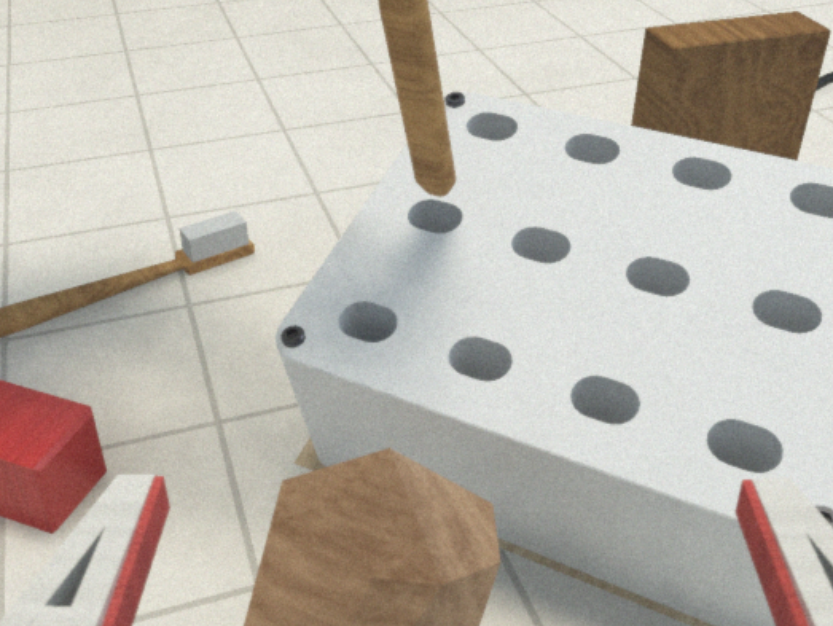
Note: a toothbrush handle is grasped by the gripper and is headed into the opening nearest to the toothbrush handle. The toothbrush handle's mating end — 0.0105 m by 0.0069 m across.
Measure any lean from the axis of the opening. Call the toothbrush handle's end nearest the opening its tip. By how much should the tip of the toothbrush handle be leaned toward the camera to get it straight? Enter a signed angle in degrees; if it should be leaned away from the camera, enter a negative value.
3°

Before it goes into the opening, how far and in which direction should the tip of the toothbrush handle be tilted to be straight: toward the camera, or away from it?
3° toward the camera

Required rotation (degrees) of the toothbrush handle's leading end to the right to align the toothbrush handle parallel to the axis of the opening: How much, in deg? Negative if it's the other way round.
-2

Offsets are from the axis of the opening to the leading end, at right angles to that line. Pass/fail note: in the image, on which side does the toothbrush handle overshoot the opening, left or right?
Right

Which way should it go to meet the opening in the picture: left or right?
Left

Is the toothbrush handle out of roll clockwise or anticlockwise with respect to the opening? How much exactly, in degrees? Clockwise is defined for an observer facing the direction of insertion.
1° clockwise

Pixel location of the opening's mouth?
(434, 216)

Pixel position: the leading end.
(437, 189)

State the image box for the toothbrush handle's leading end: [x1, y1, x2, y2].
[425, 182, 449, 197]

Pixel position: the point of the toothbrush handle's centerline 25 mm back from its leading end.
(423, 115)

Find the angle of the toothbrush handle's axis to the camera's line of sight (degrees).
43

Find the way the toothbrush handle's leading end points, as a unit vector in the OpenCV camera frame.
[0.16, 0.61, 0.77]

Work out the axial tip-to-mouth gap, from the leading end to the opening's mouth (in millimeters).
7.8

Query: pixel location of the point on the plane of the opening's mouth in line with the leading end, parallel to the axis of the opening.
(440, 211)

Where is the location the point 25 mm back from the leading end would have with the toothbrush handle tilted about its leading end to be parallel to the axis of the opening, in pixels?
(426, 110)
